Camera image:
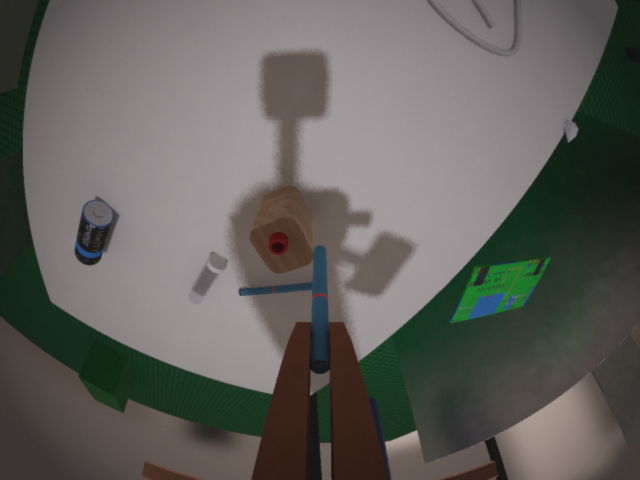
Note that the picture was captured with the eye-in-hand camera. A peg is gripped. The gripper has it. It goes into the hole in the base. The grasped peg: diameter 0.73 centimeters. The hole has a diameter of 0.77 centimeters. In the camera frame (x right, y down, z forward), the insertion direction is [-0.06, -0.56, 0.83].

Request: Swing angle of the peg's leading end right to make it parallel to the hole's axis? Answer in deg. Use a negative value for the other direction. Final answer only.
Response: -3

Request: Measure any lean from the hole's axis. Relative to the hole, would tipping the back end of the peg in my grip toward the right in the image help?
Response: Yes

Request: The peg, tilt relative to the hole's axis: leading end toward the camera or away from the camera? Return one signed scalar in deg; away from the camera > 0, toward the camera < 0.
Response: 0
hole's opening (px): [277, 247]
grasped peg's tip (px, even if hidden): [320, 249]
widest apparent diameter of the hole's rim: 13 px
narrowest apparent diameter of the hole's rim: 11 px
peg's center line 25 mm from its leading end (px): [320, 278]
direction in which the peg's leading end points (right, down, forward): [0.00, -0.55, 0.83]
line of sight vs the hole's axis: 36°
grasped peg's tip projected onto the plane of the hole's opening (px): [319, 246]
